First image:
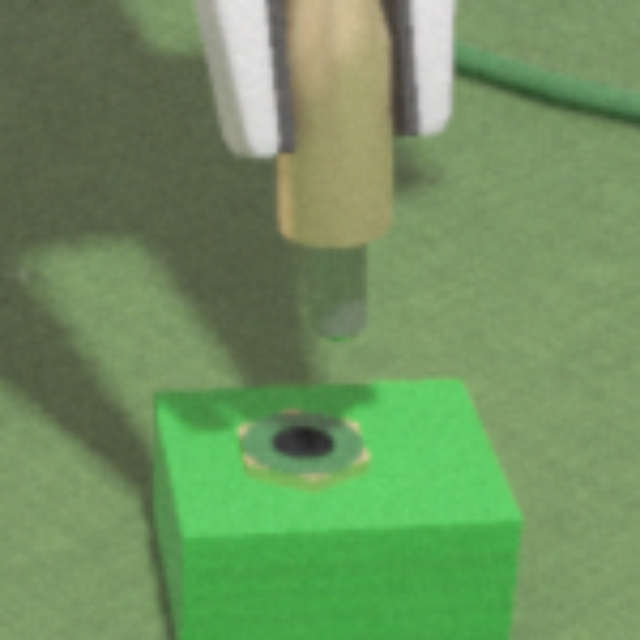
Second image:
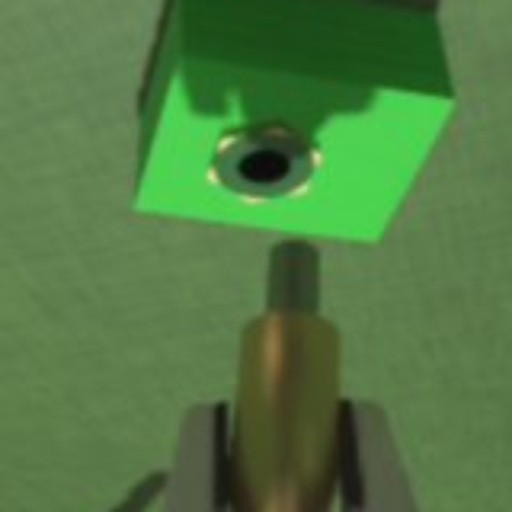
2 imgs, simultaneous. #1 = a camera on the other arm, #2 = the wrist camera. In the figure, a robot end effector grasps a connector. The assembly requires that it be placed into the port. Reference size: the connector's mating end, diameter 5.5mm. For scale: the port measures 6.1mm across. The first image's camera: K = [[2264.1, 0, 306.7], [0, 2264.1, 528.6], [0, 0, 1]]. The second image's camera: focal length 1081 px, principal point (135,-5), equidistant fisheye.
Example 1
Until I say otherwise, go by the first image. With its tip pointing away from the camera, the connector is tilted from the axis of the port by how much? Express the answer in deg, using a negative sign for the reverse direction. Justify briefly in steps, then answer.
Tip at (338,330)
30 mm back along its center line: (330,16)
If it were straight, that would be at (355,12)
The difference has a component of 4.1 px closer to the camera
At about 4.14 px/mm, that's 4.1 / 4.14 = 1.0 mm
Its rear end leans asin(1.0 / 30) = 2° that way, so its tip points farther from the camera
Answer: 2
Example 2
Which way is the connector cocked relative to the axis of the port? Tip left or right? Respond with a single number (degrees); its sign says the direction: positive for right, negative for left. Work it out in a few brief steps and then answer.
Tip at (338,330)
30 mm back along its center line: (330,16)
If it were straight, that would be at (355,12)
The difference has a component of 25.2 px left
At about 11.93 px/mm, that's 25.2 / 11.93 = 2.1 mm
Its rear end leans asin(2.1 / 30) = 4° that way, so its tip points right
Answer: 4
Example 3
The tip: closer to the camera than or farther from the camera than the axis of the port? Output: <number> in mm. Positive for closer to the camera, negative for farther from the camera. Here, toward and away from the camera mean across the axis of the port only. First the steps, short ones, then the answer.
The first image: tip at (338,330), port at (303,443)
The second image: tip at (294,248), port at (264,166)
Let g be the gap along the axis, d the offset away from the first image's camera, and s the offset to the right in the first image
s ≈ 2.7 mm
In the first image it looks 10.4 mm out along the axis: 0.86 g + 0.51 d = 10.4
In the second image it looks 8.9 mm out along the axis: 0.77 g - 0.57 d + 0.3 s = 8.9
Solving: g = 11.4 mm, d = 1.2 mm
Answer: -1.2
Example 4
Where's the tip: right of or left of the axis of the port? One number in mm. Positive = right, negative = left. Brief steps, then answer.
Tip at (338,330), port at (303,443)
Gap along the axis ≈ 11.4 mm
Pushed straight in, it lands at (332,438)
Its miss has a component of 28.6 px right
Scale that way ≈ 10.68 px/mm
Offset = 28.6 / 10.68 = 2.7 mm
Answer: 2.7
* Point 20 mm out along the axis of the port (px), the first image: (312,248)
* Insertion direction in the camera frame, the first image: [-0.04, 0.84, 0.54]
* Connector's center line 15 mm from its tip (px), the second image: (288,372)
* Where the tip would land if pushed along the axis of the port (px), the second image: (290,166)
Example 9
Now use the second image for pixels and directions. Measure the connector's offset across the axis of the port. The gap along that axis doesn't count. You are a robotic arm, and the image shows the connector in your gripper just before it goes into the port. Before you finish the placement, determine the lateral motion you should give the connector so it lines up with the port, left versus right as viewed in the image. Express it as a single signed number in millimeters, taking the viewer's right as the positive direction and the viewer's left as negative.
-2.9 mm
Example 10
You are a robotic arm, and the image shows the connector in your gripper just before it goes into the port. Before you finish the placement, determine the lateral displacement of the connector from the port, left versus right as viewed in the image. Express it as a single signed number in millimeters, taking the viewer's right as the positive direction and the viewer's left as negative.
+2.9 mm
